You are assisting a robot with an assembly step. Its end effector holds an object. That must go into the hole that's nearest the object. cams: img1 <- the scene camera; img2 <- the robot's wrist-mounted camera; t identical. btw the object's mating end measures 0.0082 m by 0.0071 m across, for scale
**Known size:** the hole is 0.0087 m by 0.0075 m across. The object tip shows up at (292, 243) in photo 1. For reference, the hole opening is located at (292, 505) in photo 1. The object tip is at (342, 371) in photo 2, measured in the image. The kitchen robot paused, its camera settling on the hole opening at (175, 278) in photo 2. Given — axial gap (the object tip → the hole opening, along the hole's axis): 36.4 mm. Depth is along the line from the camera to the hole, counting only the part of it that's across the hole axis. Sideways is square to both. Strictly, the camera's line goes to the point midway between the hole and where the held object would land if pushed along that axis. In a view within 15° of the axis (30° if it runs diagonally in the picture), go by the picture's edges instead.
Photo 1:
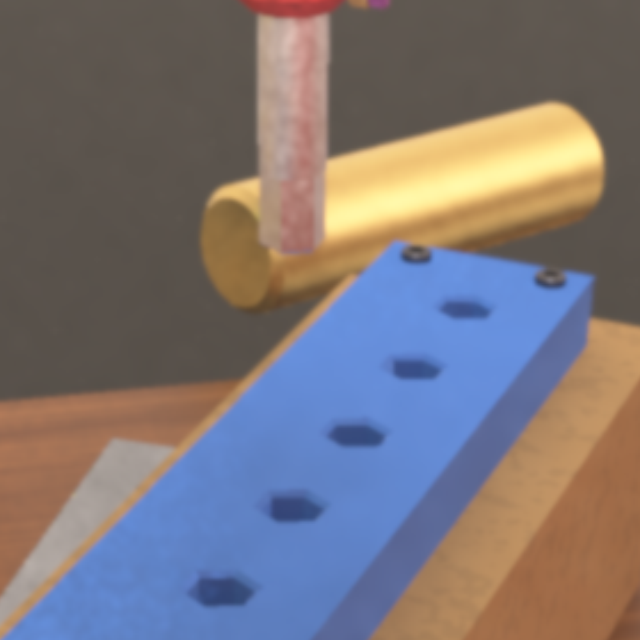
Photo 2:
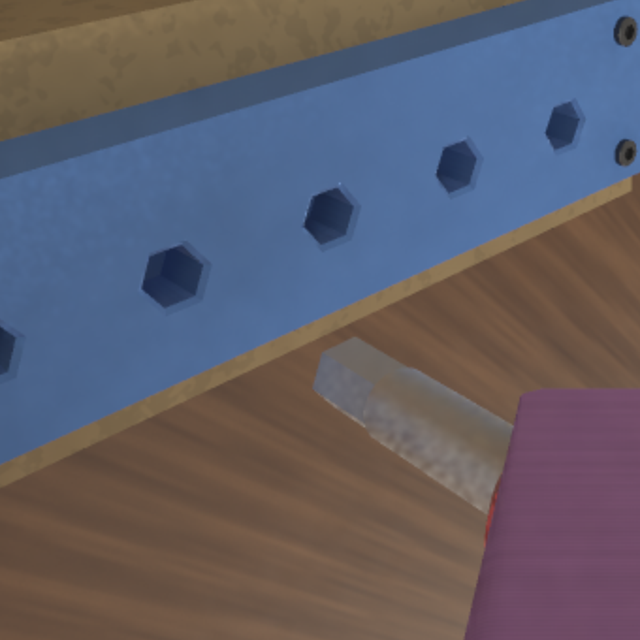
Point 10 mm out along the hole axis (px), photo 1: (295, 436)
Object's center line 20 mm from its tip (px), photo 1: (292, 90)
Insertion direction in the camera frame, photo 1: [-0.02, 0.89, 0.46]
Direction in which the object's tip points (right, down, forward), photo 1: [0.02, 0.87, 0.49]
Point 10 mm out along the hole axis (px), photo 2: (217, 303)
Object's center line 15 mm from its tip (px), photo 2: (427, 424)
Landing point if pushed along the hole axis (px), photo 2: (170, 268)
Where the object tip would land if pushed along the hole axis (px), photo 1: (280, 504)
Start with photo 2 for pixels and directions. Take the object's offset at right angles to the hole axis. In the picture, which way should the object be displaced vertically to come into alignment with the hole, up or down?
Down
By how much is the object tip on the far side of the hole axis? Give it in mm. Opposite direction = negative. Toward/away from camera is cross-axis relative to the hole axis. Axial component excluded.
-1.4
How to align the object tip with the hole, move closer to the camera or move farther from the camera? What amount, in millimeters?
1.4 mm farther
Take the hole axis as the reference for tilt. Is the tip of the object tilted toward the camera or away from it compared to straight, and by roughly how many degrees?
Away from the camera, 3°
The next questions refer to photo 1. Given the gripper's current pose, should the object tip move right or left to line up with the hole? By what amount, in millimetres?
1.6 mm right
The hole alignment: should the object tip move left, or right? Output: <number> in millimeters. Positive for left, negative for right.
-1.6
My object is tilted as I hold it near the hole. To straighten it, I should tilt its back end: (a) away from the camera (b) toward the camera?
a
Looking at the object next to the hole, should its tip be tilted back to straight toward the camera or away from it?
Its tip should be tilted back toward the camera.
